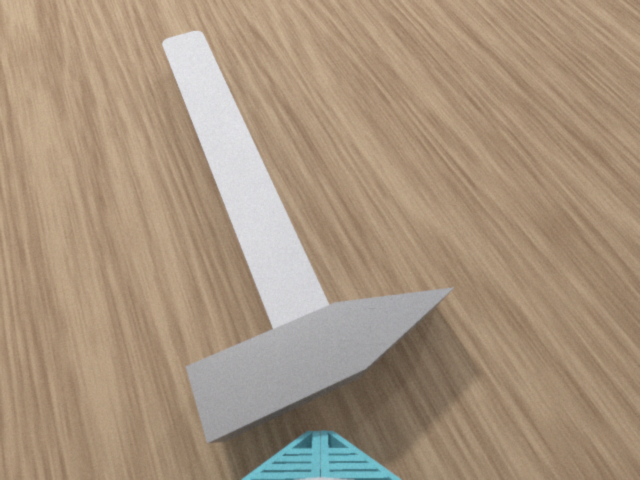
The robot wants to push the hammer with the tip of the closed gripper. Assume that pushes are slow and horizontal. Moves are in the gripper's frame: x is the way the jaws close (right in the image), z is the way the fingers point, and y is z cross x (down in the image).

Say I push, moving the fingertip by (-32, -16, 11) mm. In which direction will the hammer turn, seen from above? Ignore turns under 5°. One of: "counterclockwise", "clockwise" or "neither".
clockwise

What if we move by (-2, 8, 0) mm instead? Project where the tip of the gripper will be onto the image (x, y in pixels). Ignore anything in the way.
(313, 478)
